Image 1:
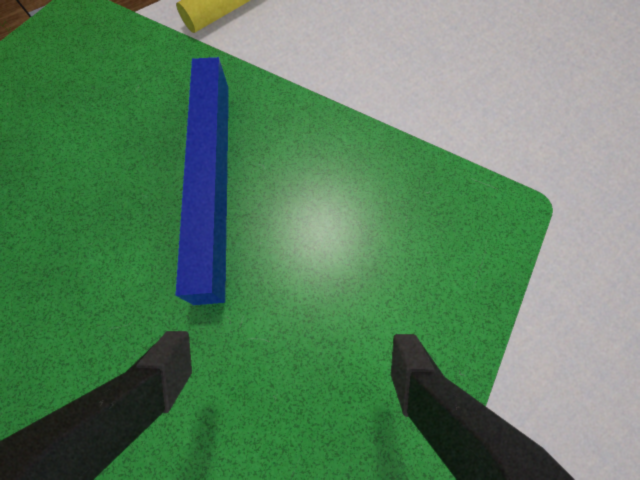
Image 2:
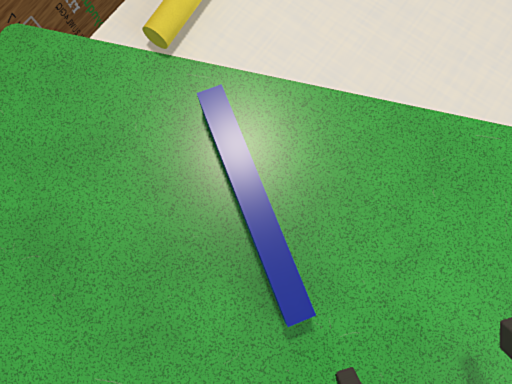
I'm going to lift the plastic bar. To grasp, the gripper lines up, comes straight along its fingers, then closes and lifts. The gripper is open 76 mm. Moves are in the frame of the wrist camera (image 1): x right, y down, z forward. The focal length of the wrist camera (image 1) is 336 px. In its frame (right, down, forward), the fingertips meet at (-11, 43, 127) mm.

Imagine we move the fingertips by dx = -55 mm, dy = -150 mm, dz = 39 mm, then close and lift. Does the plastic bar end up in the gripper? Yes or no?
No
